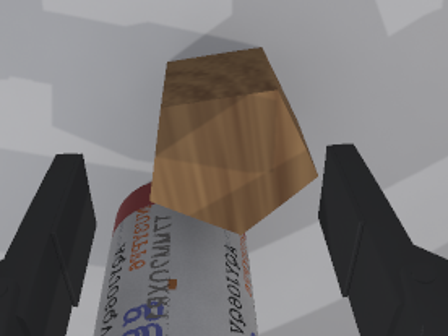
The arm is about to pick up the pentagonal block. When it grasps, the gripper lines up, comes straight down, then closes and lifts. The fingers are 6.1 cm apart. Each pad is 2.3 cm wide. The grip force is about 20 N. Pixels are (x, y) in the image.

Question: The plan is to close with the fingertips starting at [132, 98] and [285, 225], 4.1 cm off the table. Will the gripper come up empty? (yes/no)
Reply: yes
